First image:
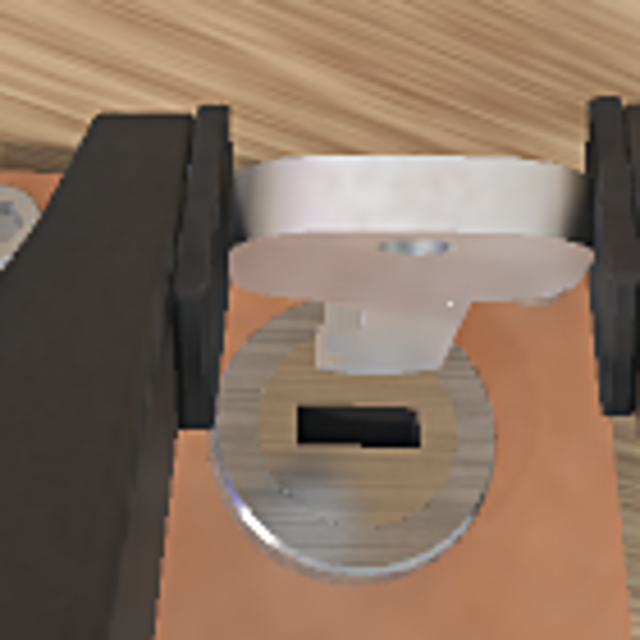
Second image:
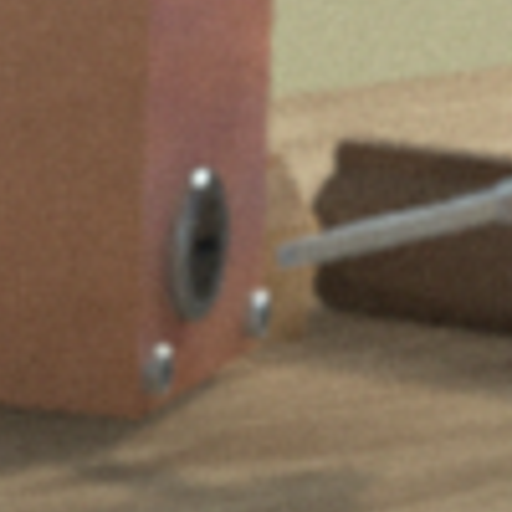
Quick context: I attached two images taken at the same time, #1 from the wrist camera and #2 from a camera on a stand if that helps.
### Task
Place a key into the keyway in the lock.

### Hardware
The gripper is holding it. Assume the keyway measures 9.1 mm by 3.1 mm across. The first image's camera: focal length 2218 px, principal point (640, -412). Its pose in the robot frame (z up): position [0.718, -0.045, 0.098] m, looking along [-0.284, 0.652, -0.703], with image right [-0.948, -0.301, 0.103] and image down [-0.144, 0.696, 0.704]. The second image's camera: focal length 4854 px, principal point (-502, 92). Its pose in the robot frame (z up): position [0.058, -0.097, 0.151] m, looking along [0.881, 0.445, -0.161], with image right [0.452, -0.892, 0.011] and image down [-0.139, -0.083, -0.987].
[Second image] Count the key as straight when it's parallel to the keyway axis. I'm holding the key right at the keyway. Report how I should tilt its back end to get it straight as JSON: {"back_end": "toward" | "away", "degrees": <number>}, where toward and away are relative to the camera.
{"back_end": "toward", "degrees": 6}
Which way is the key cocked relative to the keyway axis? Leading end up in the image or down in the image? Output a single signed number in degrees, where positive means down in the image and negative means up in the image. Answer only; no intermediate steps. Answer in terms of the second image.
19
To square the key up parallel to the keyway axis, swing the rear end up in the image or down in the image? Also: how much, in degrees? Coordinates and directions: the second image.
Down, 19°
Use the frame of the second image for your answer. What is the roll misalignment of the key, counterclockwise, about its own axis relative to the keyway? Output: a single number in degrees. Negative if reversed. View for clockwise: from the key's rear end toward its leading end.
-1
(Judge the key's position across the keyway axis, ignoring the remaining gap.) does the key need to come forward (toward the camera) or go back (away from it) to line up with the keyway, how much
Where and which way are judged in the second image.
forward, 1 mm
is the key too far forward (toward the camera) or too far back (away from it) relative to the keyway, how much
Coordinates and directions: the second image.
too far back, 1 mm
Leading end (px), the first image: (374, 354)
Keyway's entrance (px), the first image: (358, 426)
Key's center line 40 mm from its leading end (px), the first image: (410, 233)
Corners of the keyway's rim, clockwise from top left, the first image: (296, 403), (418, 408), (420, 449), (296, 444)
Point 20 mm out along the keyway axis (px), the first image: (423, 293)
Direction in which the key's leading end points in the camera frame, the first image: [-0.15, 0.47, 0.87]
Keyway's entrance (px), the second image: (206, 246)
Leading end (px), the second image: (279, 256)
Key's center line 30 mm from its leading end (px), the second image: (496, 204)
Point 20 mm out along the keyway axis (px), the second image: (348, 261)
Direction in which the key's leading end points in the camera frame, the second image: [-0.92, 0.24, 0.32]
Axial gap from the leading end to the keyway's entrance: 10 mm
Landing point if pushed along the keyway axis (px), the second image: (208, 249)
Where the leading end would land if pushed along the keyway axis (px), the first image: (343, 418)
